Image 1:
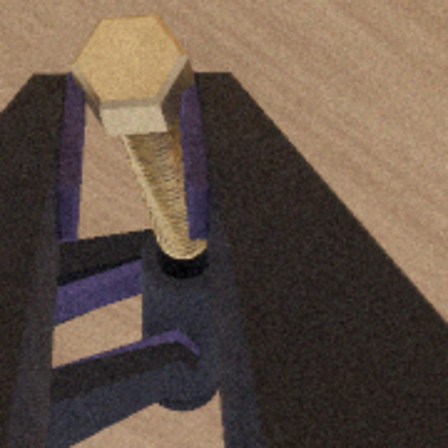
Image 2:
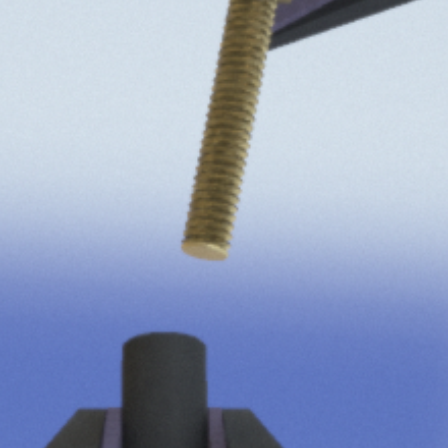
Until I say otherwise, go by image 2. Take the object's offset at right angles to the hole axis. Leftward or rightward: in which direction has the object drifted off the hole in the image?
Rightward

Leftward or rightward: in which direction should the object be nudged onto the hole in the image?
Leftward

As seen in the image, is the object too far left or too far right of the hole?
Too far right

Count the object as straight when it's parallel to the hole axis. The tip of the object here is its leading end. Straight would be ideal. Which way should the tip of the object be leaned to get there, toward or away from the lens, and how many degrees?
Toward the lens, 7°

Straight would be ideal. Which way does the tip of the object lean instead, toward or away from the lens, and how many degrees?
Away from the lens, 7°

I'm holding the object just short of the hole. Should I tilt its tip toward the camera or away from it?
Toward the camera.

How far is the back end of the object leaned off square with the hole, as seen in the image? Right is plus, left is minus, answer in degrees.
11°
